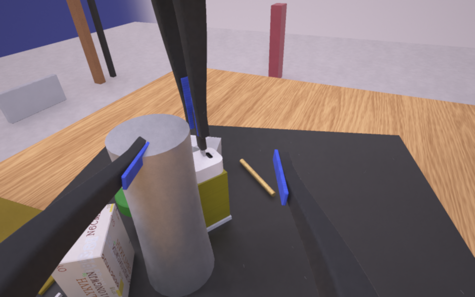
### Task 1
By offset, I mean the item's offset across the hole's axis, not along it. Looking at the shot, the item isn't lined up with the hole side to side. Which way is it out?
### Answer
Left

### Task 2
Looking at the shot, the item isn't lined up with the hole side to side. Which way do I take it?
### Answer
Right

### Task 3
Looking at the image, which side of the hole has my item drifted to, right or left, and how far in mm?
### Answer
Left, 4.6 mm
